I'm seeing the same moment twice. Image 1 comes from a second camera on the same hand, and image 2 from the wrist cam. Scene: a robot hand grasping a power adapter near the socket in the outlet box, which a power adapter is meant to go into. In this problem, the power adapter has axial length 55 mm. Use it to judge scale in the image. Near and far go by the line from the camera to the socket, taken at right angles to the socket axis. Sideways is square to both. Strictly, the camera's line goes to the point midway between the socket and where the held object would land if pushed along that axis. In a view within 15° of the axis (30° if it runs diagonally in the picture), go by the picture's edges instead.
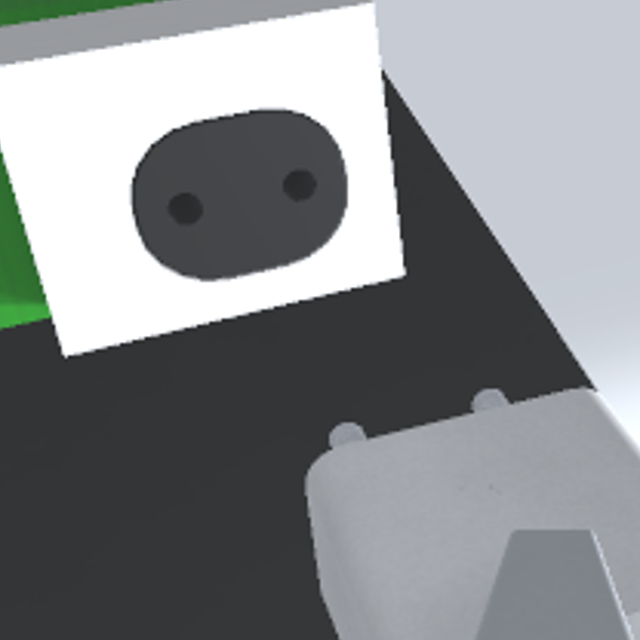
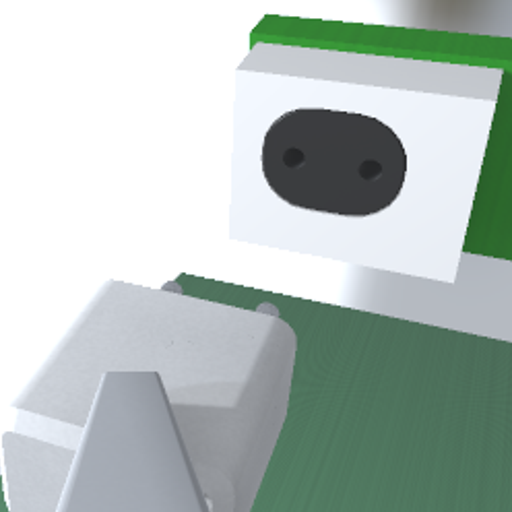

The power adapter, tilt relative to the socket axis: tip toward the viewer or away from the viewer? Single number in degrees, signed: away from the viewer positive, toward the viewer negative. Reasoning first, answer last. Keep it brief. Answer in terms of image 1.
Tip at (416, 417)
20 mm back along its center line: (470, 511)
If it were straight, that would be at (472, 506)
The difference has a component of 3.5 px away from the viewer
At about 6.33 px/mm, that's 3.5 / 6.33 = 0.6 mm
Its back end leans asin(0.6 / 20) = 2° that way, so its tip points toward the viewer
So: -2
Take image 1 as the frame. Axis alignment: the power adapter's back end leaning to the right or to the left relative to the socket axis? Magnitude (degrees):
1 degree left
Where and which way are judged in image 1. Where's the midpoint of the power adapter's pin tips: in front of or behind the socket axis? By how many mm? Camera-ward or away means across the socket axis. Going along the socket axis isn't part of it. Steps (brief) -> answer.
Image 1: tip at (416, 417), socket at (243, 197)
Image 2: tip at (220, 299), socket at (331, 164)
Let g be the gap along the axis, d the offset away from image 1's camera, and s the offset to the right in image 1
s ≈ 5.1 mm
In image 1 it looks 34.2 mm out along the axis: 0.43 g + 0.9 d - 0.02 s = 34.2
In image 2 it looks 31.4 mm out along the axis: 0.49 g - 0.7 d + 0.52 s = 31.4
Solving: g = 67.2 mm, d = 6.0 mm
So: 6.0 mm behind
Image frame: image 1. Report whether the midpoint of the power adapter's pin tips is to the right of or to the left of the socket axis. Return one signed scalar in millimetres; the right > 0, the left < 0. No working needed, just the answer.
5.1
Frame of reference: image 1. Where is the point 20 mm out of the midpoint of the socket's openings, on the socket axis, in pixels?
(272, 248)
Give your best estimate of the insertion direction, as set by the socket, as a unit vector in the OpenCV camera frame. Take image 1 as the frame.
[-0.39, -0.52, 0.76]
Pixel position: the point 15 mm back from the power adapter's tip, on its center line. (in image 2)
(194, 345)
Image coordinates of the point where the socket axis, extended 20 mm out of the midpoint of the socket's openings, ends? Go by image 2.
(312, 203)
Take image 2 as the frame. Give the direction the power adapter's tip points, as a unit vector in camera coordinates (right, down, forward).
[0.39, -0.54, 0.75]
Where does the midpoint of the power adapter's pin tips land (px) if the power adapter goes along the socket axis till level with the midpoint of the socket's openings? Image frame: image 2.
(306, 146)
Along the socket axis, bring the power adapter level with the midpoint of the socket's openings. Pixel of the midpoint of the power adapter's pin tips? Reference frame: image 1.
(286, 209)
